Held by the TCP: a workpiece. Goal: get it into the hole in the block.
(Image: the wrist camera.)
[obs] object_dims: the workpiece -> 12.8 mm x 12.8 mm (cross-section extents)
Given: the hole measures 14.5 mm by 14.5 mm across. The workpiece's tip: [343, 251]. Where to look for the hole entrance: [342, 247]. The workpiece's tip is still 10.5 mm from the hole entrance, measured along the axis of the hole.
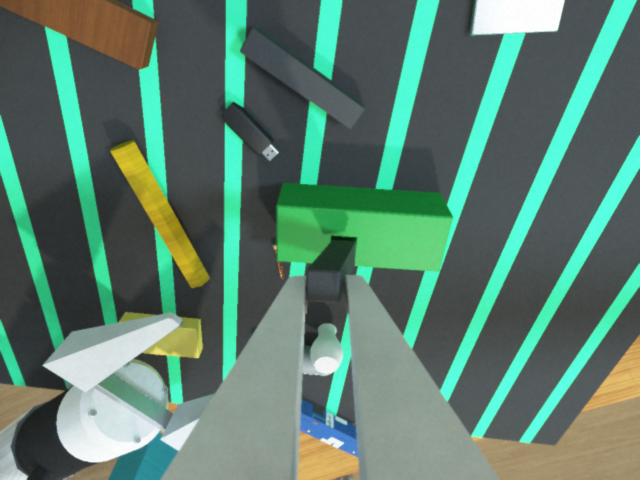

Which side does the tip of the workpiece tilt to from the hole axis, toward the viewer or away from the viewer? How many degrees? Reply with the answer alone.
Away, 22°

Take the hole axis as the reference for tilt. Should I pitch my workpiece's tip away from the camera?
No.

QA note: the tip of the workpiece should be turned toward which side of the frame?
Left

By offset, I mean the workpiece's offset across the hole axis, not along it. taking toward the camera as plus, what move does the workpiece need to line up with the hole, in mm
-4 mm

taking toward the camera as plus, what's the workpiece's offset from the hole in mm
+4 mm

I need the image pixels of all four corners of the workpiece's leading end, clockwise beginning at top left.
[333, 241], [354, 242], [353, 262], [333, 261]

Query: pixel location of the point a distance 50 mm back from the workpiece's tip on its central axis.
[329, 274]

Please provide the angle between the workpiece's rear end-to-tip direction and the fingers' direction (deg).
23°

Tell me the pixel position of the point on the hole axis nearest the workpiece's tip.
[343, 257]

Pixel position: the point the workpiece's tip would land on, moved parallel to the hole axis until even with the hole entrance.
[343, 241]
